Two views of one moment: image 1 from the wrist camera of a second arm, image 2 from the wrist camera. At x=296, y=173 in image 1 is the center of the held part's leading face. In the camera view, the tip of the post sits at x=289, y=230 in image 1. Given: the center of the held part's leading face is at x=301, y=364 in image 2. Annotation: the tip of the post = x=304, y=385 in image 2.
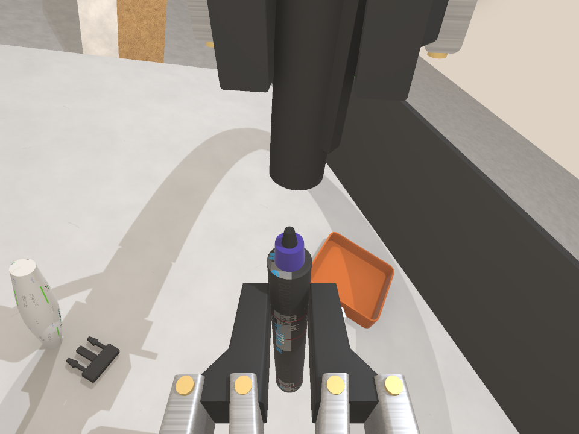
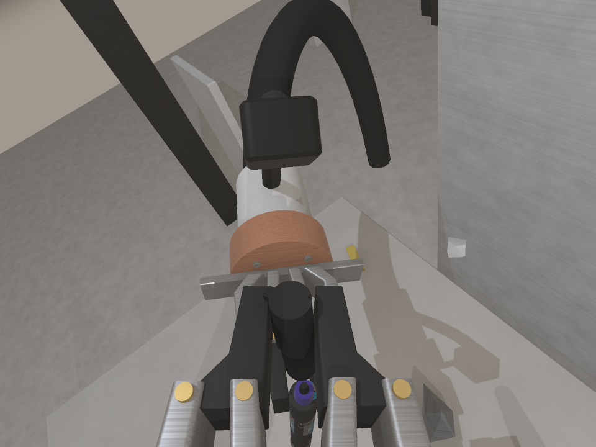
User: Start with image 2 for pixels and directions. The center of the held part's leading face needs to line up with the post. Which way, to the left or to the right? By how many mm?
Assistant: 1.9 mm right
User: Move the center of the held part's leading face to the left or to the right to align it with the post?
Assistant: right
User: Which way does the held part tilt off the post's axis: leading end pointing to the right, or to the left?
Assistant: right
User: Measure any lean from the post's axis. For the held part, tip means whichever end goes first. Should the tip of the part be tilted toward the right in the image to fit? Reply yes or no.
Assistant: no
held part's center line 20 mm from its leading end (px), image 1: x=305, y=92
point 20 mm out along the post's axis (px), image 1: x=289, y=174
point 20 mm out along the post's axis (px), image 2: x=305, y=369
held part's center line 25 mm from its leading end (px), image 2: x=296, y=338
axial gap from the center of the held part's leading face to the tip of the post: 21.5 mm
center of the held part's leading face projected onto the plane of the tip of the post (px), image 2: x=300, y=382
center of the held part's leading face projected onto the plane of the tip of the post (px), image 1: x=295, y=233
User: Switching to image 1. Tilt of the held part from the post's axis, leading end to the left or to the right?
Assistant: left
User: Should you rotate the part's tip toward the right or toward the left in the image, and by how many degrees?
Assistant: Toward the right, 4°
